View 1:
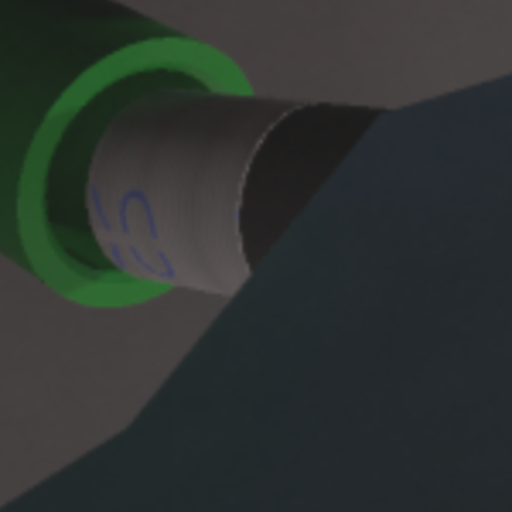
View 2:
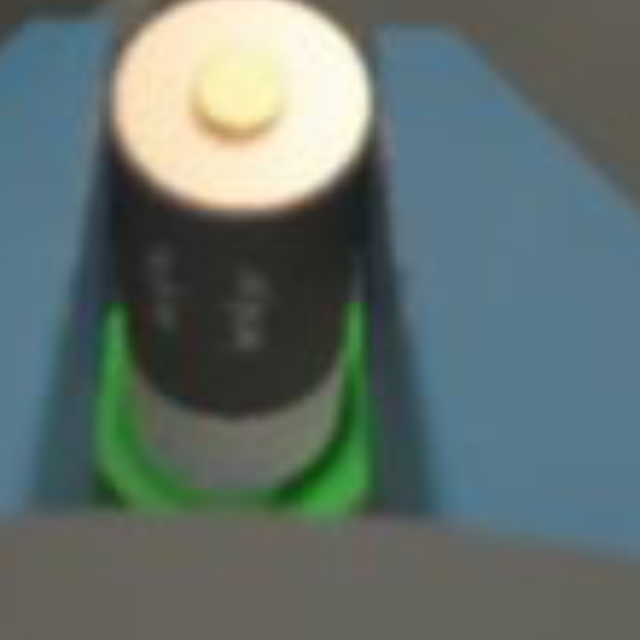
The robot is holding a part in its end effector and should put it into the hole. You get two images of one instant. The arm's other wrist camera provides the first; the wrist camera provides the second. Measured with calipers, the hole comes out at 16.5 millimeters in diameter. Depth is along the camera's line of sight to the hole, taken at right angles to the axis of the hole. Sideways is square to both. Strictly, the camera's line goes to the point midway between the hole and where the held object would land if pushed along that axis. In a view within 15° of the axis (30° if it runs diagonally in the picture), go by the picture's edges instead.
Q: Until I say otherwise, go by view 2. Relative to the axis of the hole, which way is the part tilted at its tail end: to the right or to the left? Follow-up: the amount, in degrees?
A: Left, 8 degrees
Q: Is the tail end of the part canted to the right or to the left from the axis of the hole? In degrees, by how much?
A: Left, 8 degrees
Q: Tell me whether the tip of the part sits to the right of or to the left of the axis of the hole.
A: Left
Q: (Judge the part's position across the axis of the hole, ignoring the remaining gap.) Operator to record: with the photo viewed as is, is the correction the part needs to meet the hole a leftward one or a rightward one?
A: Rightward
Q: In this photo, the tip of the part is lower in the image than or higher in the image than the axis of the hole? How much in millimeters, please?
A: Lower, 0.4 mm
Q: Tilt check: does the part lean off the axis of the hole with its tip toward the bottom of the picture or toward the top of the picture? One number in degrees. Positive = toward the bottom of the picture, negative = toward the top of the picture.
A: 12
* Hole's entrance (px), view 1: (147, 174)
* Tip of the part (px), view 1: (163, 183)
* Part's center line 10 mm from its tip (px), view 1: (256, 197)
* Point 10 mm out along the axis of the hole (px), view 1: (227, 220)
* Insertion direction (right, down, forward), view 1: [-0.75, -0.30, 0.60]
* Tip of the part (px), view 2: (233, 399)
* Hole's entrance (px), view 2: (240, 400)
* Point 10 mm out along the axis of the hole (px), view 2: (264, 381)
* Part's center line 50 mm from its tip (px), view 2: (240, 98)
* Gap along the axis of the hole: 3.3 mm
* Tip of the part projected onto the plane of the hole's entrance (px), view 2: (225, 405)
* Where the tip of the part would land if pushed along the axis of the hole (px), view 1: (137, 168)
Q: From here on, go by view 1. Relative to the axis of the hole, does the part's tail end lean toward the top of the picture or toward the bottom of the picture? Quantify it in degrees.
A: Up, 14 degrees
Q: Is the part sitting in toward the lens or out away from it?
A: in
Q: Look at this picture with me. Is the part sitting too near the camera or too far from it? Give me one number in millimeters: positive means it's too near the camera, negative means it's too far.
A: +1.1 mm
